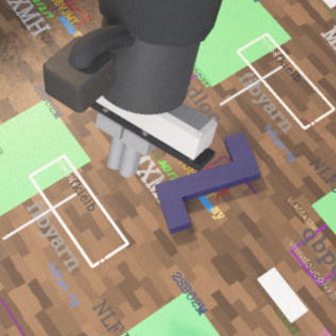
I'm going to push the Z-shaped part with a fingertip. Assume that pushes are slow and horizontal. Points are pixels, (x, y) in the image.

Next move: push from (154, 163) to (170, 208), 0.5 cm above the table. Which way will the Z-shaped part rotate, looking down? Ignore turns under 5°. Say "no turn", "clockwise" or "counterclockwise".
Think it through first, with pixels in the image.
In the image, it goes mostly down.
The center of mass is at (207, 181).
The push's line passes left of the center of mass.
Pushing down, left of the center of mass, turns it counterclockwise.
Answer: counterclockwise
